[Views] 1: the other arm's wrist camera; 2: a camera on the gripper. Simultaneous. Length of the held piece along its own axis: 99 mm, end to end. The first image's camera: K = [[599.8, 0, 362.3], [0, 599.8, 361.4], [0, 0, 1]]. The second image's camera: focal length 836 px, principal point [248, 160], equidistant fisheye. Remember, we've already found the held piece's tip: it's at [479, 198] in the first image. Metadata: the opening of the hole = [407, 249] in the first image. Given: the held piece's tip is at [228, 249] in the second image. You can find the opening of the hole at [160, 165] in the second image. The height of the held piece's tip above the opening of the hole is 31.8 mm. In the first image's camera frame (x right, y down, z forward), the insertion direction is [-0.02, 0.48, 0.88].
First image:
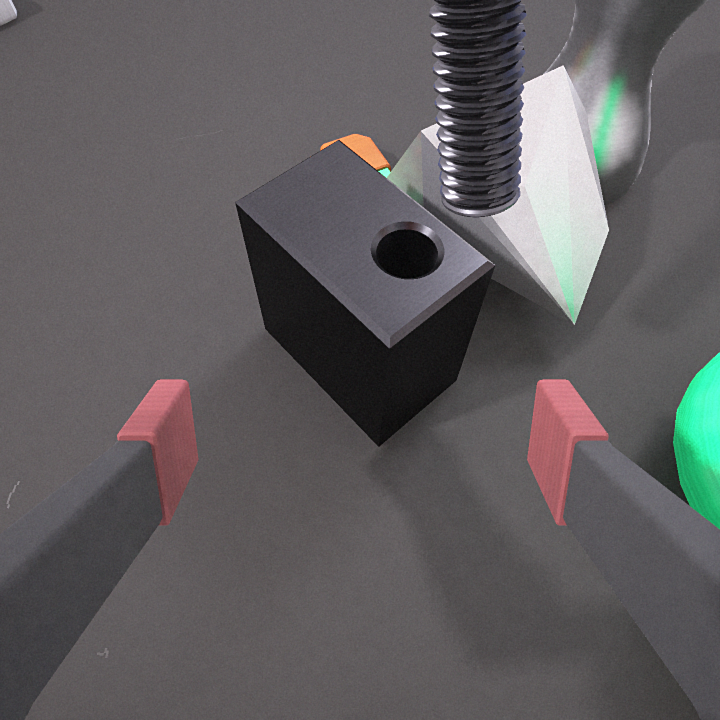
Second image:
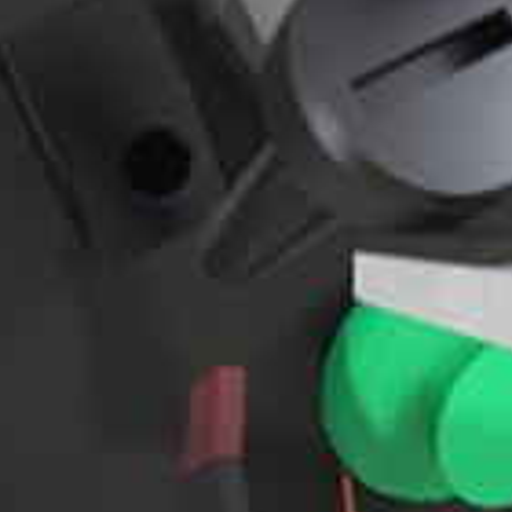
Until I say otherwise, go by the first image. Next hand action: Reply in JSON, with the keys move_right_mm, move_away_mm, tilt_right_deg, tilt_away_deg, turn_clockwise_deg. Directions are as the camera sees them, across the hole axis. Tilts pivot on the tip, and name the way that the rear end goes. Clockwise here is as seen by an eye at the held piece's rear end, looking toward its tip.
{"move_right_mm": -13.9, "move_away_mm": 10.3, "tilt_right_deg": 13, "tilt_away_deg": -16, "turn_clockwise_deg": 0}
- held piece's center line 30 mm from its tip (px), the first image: [477, 36]
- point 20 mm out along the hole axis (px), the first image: [414, 193]
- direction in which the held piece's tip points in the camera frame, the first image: [0.15, 0.72, 0.68]
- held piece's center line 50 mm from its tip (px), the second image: [298, 188]
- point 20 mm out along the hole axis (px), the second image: [180, 171]
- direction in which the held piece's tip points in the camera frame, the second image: [-0.23, 0.29, 0.93]
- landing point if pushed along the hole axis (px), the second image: [190, 229]
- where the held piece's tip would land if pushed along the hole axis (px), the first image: [455, 290]
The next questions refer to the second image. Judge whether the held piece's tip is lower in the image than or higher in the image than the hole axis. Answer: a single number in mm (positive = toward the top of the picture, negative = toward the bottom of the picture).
-16
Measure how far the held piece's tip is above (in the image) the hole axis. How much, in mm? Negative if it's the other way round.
-16
